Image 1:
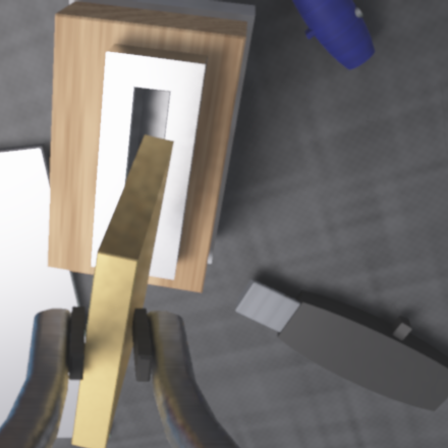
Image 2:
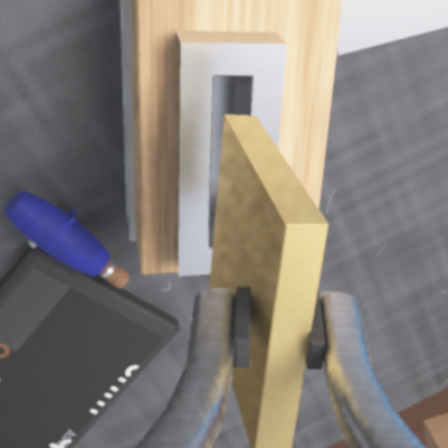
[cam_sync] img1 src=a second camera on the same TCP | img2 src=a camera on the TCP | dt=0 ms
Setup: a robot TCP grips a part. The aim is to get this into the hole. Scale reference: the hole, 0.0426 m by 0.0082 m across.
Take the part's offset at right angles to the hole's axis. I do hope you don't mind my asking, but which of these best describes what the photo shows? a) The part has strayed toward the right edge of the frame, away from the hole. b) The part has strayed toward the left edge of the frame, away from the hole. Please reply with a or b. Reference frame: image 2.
b
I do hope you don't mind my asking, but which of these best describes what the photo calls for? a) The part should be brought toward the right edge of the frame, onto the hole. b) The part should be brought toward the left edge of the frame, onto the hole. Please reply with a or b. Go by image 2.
a
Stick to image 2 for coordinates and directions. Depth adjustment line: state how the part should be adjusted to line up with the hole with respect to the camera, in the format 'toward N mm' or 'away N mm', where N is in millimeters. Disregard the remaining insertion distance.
away 2.7 mm
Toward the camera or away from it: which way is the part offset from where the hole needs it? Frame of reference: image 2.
Toward
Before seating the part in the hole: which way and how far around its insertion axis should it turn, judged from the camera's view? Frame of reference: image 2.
counterclockwise 3°
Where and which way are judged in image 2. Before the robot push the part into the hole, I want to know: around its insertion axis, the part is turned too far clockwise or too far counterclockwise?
Too far clockwise
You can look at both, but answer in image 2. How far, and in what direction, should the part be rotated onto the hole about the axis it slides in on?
3 degrees counterclockwise
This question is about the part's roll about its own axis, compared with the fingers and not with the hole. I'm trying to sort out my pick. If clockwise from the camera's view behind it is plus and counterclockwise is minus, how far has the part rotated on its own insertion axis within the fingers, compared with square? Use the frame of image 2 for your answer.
4°
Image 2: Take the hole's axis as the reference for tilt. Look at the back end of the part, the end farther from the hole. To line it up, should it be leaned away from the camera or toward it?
Away
